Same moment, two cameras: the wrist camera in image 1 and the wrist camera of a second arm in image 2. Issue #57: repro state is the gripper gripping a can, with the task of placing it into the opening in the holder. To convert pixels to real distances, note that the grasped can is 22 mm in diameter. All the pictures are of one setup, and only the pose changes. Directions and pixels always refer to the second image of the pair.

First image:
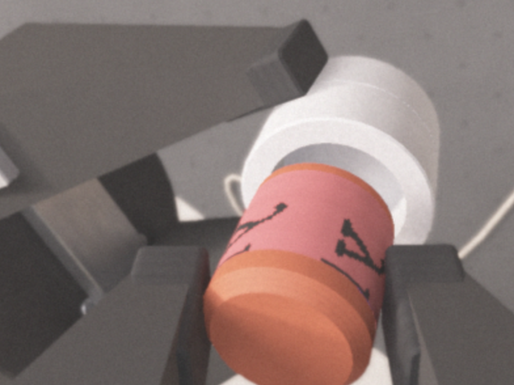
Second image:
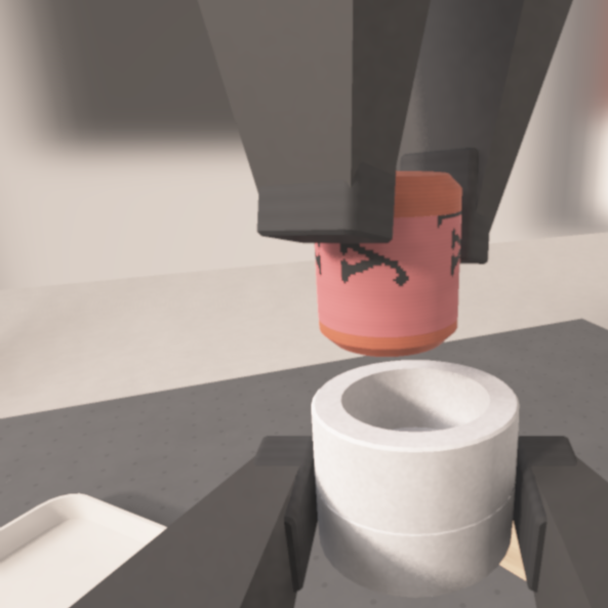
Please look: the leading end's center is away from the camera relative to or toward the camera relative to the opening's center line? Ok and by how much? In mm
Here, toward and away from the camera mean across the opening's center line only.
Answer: away, 2.5 mm
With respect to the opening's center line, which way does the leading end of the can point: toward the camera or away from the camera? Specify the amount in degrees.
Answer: away, 2 degrees
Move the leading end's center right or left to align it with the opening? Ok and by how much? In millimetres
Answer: right, 4.2 mm
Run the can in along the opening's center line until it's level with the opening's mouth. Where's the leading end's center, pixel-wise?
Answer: (389, 389)
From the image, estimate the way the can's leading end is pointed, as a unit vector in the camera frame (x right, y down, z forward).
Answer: [0.00, 0.95, 0.30]

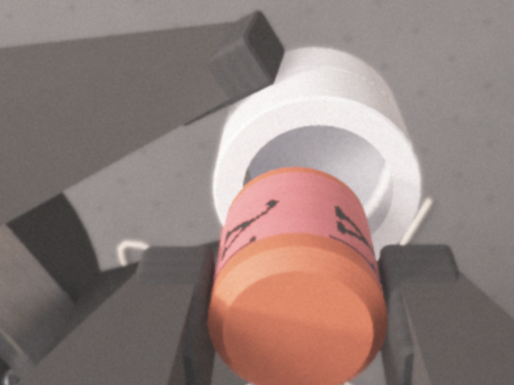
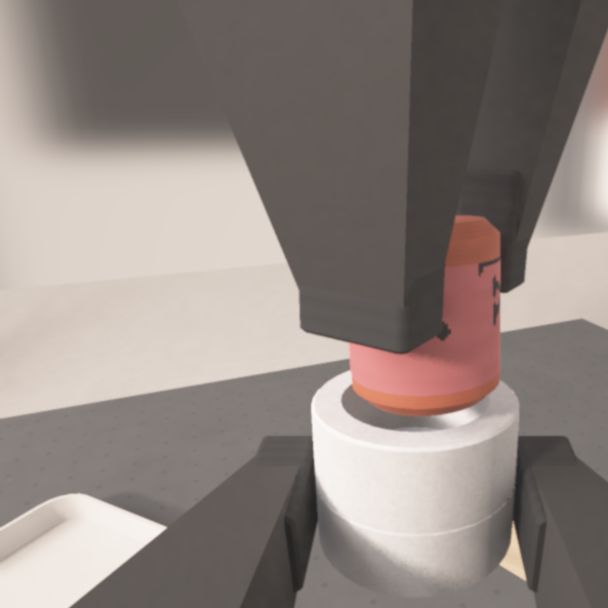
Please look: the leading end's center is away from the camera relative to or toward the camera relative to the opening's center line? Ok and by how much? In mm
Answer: toward, 4.9 mm
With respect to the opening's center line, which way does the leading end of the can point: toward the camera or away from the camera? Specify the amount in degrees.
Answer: toward, 1 degree
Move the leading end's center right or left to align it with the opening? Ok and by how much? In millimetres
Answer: left, 1.7 mm
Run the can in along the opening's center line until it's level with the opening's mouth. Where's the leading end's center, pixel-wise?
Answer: (426, 409)
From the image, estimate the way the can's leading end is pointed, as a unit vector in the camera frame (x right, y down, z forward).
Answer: [0.04, 0.97, 0.24]

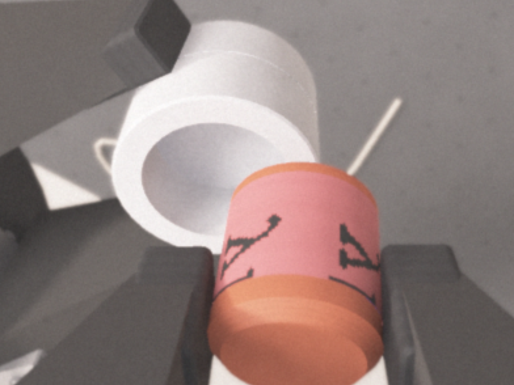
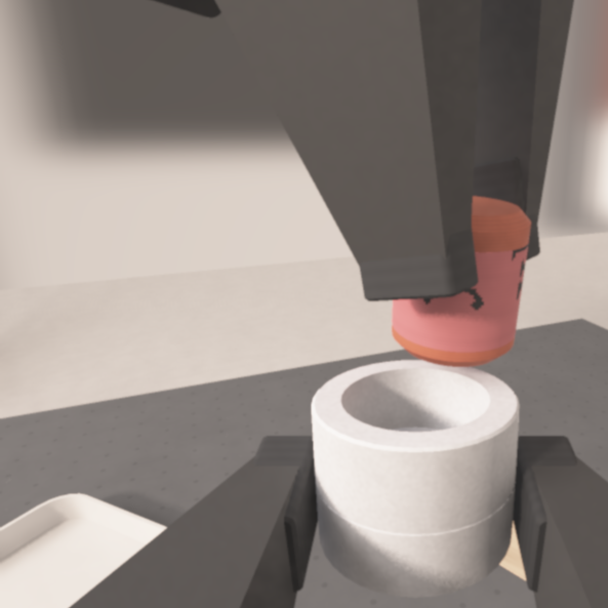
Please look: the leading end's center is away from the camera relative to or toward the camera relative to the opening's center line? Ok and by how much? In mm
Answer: away, 12.4 mm
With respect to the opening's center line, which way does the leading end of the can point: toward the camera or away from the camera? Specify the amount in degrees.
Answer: away, 7 degrees
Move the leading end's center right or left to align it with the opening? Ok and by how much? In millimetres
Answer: left, 6.1 mm
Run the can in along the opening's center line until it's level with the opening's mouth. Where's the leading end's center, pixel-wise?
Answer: (451, 368)
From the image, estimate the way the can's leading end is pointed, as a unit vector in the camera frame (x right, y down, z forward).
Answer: [-0.06, 0.93, 0.37]

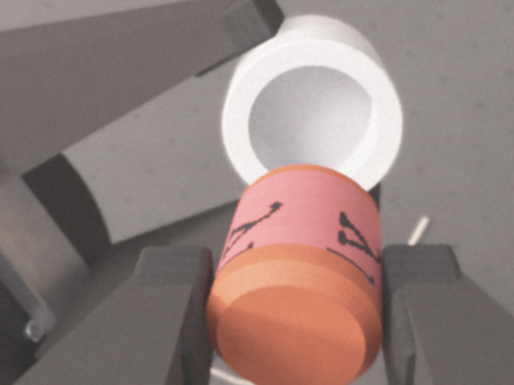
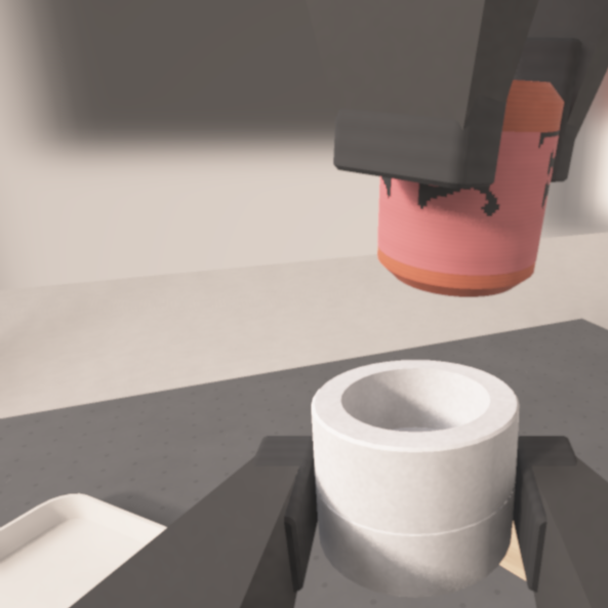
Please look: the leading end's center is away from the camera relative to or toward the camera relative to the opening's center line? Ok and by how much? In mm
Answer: toward, 4.3 mm
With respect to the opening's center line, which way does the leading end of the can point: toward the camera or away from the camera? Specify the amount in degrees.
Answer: away, 10 degrees
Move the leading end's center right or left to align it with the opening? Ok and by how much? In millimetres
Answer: left, 5.7 mm
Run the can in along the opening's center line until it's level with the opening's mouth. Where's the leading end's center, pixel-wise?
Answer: (451, 408)
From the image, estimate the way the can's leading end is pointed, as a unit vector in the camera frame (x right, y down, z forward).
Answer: [-0.07, 0.90, 0.42]

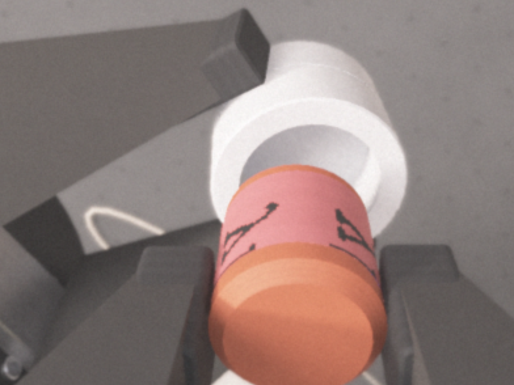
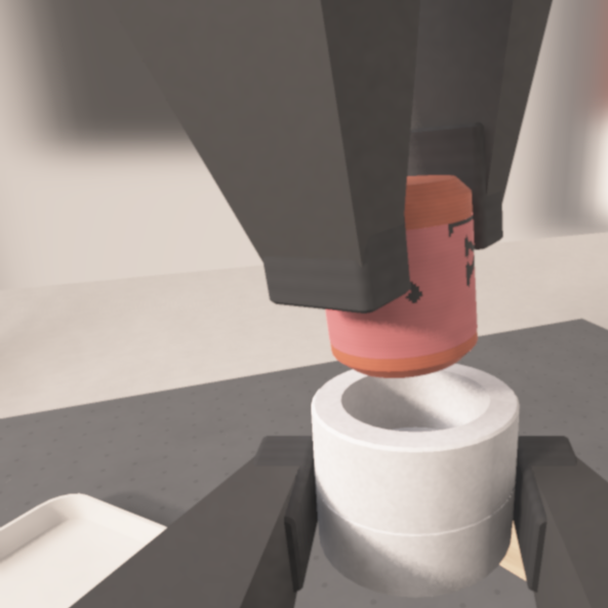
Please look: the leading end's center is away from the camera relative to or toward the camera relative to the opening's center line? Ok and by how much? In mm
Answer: toward, 2.8 mm
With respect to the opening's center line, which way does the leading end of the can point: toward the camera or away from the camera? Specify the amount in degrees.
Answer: away, 3 degrees
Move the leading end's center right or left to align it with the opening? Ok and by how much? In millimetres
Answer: right, 1.5 mm
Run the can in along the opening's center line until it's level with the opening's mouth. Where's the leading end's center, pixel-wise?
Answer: (405, 403)
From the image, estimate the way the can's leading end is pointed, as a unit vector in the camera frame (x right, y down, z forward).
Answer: [0.08, 0.95, 0.31]
